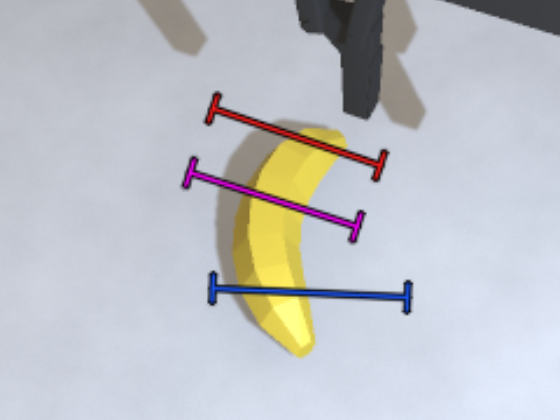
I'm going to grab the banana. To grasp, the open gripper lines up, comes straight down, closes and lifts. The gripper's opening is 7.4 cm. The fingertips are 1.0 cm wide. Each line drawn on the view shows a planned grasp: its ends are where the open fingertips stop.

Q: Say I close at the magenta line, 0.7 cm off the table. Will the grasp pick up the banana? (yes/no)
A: yes
